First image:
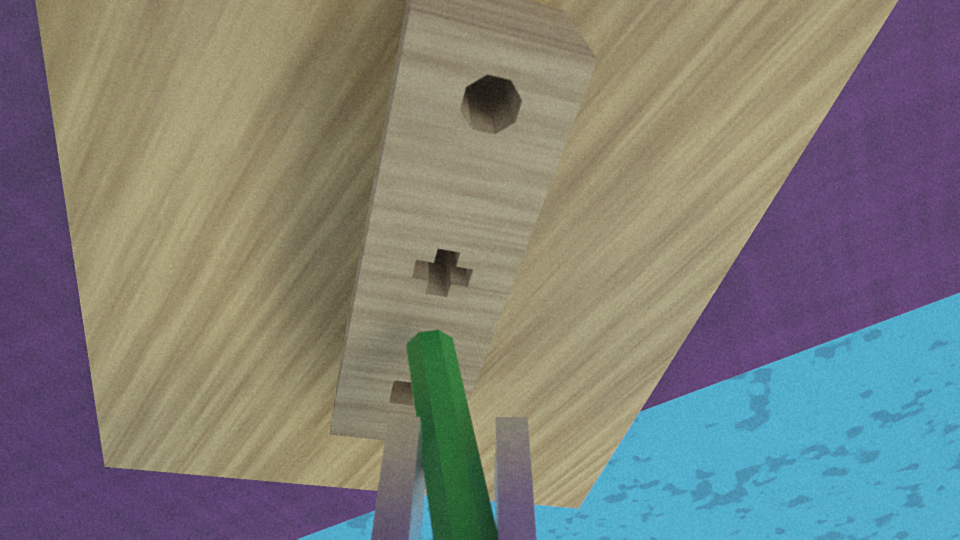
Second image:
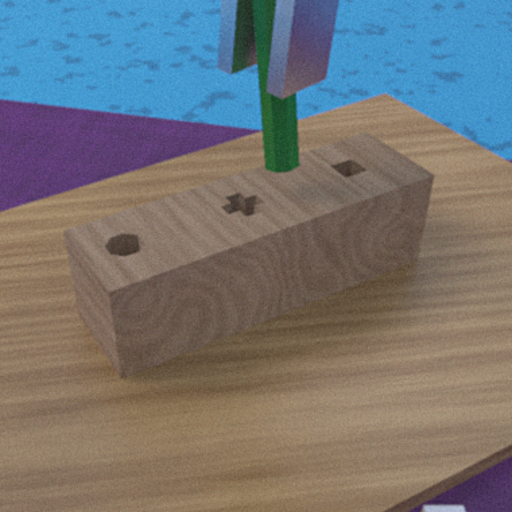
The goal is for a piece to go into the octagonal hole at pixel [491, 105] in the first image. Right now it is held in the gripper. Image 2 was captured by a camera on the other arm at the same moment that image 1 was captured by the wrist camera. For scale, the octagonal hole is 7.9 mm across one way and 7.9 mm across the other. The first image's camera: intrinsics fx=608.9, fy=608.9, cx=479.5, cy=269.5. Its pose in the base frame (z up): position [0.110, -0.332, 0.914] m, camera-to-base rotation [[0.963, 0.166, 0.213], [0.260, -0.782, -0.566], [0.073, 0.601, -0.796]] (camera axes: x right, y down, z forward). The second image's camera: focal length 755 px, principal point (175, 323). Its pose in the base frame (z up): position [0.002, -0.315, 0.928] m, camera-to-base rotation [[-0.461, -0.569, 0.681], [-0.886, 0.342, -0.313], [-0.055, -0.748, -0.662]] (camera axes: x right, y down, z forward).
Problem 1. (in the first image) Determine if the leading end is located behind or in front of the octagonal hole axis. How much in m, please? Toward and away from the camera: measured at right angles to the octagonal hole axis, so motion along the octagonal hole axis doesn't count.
0.038 m behind
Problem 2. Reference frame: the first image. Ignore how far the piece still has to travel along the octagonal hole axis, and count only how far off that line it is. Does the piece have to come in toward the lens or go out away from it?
in
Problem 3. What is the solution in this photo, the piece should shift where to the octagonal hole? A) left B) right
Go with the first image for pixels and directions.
B
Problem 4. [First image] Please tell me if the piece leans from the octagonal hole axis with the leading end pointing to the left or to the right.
left
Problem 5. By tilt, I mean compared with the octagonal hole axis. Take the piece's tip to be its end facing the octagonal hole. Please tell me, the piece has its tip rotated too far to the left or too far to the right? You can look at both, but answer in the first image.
Too far to the left.
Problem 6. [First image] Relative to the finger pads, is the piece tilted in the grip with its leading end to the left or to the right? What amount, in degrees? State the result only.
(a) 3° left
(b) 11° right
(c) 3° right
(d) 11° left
d
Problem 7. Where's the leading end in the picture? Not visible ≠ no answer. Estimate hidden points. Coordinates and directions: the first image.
(429, 347)
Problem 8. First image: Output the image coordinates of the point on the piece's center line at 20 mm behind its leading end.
(448, 447)
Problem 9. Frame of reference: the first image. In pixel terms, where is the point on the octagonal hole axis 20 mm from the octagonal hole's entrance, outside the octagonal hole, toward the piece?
(507, 176)
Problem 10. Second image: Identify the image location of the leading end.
(281, 165)
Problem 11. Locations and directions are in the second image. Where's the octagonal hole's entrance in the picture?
(124, 244)
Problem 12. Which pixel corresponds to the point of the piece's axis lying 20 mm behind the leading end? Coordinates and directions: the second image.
(276, 76)
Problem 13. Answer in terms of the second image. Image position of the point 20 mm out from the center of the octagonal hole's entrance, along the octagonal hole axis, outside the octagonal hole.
(114, 160)
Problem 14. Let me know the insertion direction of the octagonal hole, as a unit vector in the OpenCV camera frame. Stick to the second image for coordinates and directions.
[0.05, 0.75, 0.66]
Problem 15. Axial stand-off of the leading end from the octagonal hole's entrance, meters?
0.007 m
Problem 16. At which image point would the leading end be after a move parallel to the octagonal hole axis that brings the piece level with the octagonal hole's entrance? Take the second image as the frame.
(280, 191)
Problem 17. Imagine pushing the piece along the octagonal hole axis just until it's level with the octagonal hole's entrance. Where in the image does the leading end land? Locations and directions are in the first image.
(429, 320)
